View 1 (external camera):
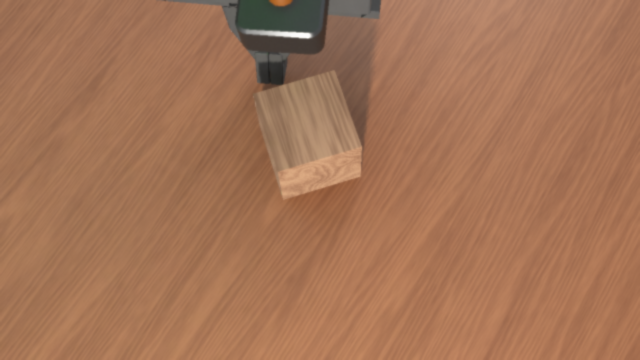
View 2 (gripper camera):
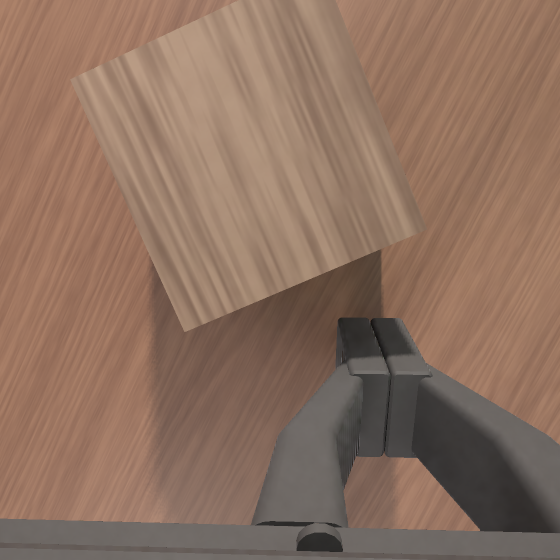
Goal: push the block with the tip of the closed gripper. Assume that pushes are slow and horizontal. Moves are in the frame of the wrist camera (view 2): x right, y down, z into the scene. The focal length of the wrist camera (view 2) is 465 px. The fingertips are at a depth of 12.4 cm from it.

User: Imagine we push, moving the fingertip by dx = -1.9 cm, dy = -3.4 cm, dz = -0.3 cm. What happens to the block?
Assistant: It slides along with almost no turn.

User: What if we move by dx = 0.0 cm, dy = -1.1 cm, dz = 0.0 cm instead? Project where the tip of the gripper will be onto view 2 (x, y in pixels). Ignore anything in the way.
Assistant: (367, 313)

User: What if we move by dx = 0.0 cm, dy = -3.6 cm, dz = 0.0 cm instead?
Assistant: (367, 218)
